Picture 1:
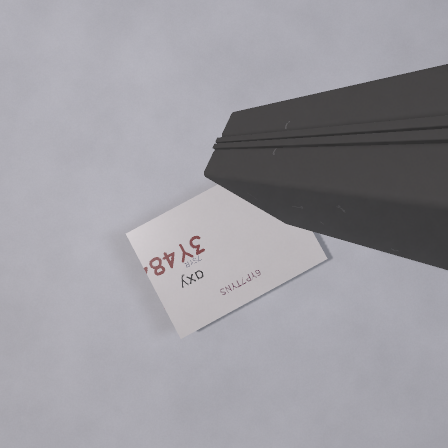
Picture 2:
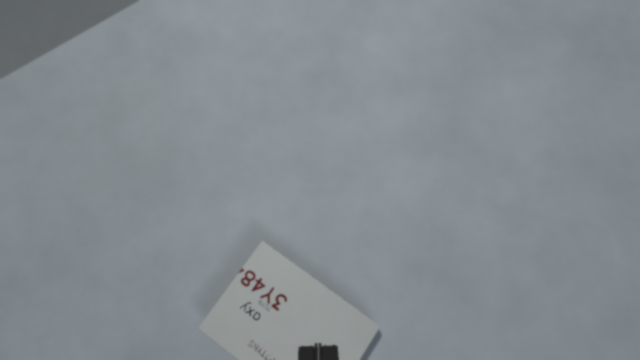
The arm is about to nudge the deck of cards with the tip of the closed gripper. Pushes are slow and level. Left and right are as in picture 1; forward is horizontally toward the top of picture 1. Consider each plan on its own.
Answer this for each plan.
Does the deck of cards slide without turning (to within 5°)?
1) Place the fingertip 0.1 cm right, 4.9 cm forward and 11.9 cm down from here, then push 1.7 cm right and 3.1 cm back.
No.
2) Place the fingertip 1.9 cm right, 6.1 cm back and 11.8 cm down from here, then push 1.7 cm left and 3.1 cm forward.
Yes.
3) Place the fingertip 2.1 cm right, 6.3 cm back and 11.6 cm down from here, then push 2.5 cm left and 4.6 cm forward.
Yes.
